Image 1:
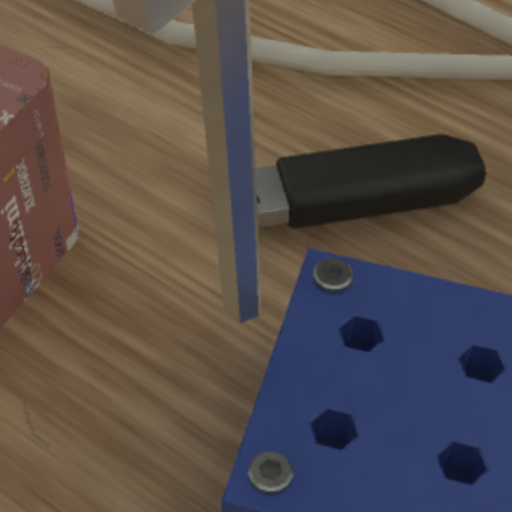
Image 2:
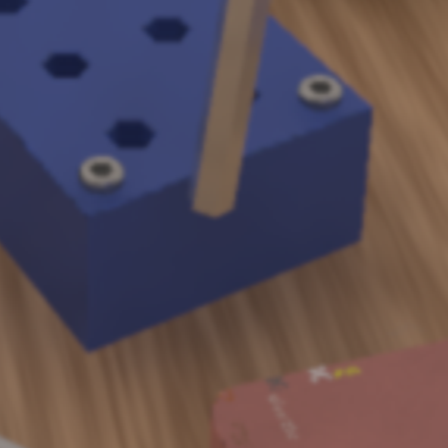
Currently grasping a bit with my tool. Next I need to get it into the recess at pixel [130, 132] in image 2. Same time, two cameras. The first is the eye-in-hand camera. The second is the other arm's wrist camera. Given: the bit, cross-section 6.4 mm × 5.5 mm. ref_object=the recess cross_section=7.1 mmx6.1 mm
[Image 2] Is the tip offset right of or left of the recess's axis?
right
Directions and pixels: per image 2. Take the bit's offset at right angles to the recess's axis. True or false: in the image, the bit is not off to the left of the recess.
True
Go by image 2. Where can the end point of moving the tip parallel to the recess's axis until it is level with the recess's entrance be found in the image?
(209, 207)
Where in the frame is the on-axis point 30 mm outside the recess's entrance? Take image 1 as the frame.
(383, 203)
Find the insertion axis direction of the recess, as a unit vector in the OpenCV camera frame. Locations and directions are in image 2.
[0.03, 0.83, 0.55]
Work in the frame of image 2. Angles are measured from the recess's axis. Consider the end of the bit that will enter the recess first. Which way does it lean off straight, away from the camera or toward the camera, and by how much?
Toward the camera, 4°
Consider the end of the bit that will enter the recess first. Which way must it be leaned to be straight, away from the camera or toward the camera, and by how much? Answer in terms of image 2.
Away from the camera, 4°
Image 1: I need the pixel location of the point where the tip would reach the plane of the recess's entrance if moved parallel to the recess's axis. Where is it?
(242, 308)
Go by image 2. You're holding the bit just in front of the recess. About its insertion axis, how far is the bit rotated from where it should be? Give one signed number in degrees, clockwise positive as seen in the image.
+20°
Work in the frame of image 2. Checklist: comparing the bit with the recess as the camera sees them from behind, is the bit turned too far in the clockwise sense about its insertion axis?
Yes
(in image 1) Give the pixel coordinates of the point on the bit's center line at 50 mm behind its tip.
(227, 98)
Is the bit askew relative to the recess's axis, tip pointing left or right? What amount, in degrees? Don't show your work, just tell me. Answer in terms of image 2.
left, 6°
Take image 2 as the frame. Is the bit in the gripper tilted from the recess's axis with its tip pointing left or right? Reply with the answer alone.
left
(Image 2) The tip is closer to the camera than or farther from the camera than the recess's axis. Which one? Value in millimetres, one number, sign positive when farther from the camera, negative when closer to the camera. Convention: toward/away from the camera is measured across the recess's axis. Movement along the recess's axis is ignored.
-15.4
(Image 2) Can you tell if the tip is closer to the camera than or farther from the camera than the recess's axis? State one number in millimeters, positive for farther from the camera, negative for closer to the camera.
-15.4
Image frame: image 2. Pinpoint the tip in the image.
(209, 204)
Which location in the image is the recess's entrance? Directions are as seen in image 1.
(361, 332)
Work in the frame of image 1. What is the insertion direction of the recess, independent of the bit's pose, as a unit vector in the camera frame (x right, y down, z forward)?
[0.01, 0.60, 0.80]
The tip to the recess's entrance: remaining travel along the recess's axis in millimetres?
0.5 mm
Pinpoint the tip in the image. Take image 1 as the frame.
(242, 306)
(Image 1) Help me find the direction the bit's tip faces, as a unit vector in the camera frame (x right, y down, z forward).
[0.05, 0.50, 0.87]
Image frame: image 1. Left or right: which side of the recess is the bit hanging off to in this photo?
left
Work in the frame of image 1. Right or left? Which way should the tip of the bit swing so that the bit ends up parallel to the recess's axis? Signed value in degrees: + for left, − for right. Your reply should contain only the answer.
+2
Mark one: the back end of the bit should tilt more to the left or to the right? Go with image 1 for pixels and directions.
right
